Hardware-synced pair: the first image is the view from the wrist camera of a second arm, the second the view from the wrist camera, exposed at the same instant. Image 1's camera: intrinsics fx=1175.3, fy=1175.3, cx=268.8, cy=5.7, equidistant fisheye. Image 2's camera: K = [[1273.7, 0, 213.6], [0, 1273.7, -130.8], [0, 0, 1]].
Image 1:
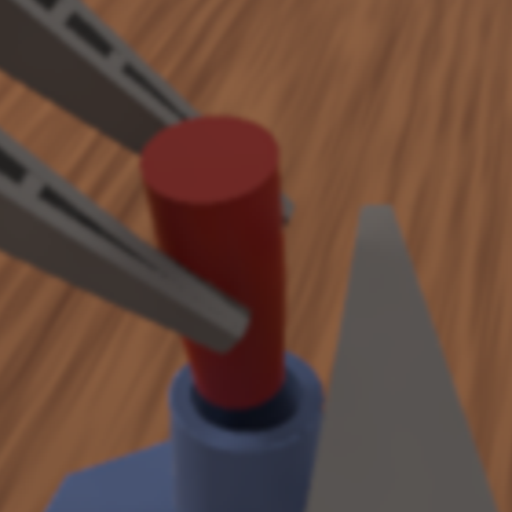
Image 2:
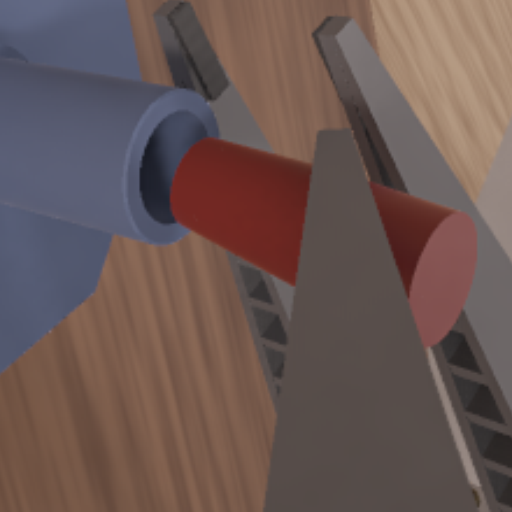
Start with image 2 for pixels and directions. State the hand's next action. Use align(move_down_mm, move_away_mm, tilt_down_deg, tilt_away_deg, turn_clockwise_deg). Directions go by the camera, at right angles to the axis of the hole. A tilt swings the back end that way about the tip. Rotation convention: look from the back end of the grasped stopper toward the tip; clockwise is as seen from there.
align(-1.2, 0.0, -7, -1, 0)
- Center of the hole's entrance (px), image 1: (246,393)
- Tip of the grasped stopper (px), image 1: (239,373)
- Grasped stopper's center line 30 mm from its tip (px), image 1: (216,207)
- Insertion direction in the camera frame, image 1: [-0.02, 0.90, 0.44]
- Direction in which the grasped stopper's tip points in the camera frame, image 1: [0.08, 0.86, 0.51]
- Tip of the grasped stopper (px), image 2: (200,182)
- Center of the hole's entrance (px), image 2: (176,167)
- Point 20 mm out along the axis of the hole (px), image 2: (296,193)
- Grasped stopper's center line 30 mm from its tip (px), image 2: (388,257)
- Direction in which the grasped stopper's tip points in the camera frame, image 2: [-0.77, -0.15, 0.62]
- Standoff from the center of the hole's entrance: 4.6 mm
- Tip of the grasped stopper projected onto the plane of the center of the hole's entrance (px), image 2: (174,176)
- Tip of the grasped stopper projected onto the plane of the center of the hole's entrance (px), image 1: (239,396)
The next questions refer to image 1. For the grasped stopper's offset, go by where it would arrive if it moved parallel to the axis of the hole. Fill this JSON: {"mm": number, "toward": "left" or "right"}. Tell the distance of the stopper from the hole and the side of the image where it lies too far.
{"mm": 1.0, "toward": "left"}
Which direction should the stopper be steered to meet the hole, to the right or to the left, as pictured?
It should be steered to the right.
